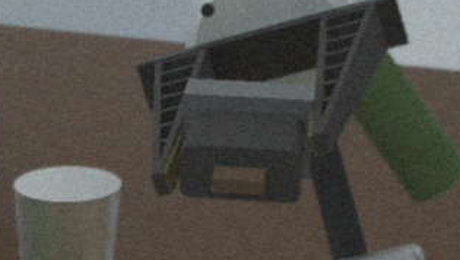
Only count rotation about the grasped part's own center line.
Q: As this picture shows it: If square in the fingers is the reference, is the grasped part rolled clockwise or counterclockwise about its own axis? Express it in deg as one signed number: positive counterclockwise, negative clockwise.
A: -19
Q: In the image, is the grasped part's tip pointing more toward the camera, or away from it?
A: toward
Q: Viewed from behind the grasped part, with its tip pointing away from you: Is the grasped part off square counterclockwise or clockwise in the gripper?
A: counterclockwise
